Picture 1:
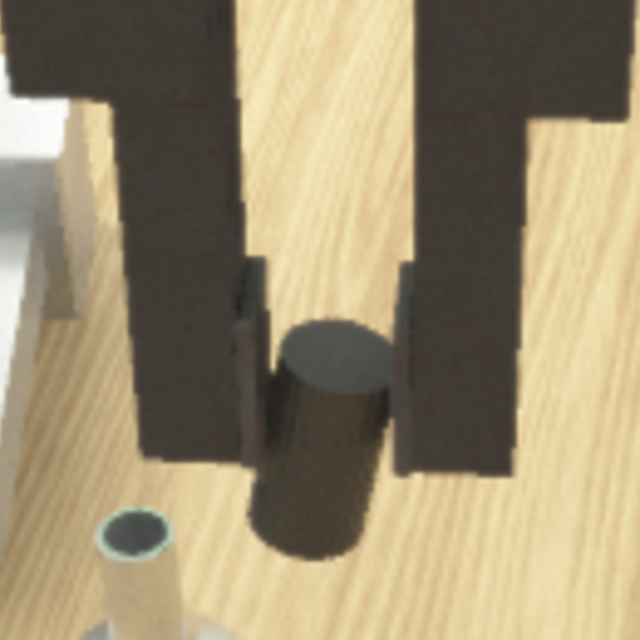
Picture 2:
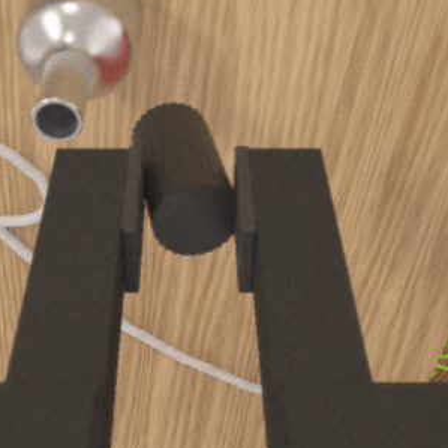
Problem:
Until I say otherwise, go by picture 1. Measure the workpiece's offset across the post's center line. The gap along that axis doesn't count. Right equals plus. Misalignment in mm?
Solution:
22 mm

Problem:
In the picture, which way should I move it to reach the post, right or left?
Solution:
left

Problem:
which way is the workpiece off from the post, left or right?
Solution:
right

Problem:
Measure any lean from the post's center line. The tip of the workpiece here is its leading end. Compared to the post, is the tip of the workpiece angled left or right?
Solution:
Left.

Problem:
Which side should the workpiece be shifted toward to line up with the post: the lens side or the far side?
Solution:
the far side
